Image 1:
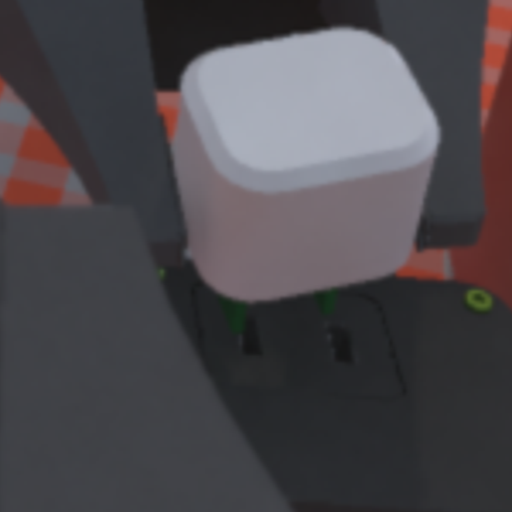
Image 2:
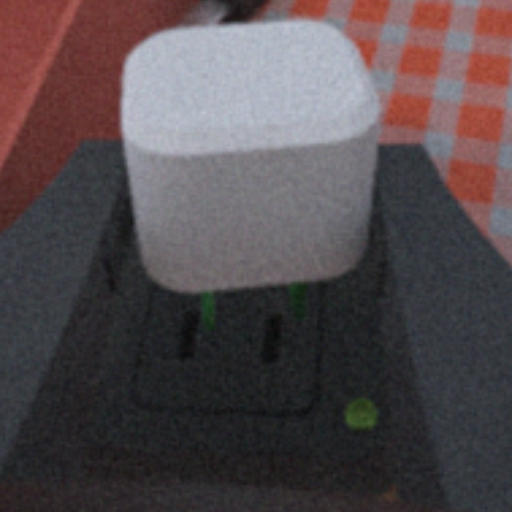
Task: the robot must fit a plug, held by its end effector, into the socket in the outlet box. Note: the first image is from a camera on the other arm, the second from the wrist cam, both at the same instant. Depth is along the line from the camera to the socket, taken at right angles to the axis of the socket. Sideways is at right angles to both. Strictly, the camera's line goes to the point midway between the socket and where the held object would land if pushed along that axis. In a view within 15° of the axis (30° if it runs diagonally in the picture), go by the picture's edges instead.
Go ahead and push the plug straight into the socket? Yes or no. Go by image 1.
No. Swing the plug's rear end 2° right and 15° away from the camera, pivoting on its tip. Turn it 13° clockwise, as seen from its rear end. Move the plug 3.8 mm right and 2.6 mm away from the camera. Then slide it straight in.

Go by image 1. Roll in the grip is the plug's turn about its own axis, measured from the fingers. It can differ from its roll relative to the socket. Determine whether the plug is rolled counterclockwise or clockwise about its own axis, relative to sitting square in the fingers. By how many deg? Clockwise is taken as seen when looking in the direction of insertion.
Counterclockwise, 9°

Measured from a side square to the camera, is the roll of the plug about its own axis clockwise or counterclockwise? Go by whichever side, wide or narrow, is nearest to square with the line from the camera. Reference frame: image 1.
Counterclockwise
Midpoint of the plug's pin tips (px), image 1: (274, 306)
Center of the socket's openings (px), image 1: (295, 338)
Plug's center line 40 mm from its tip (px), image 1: (308, 106)
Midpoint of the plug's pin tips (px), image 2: (252, 308)
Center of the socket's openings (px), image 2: (230, 335)
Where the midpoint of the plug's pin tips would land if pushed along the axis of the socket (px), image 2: (259, 327)
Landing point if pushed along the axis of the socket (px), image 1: (265, 342)
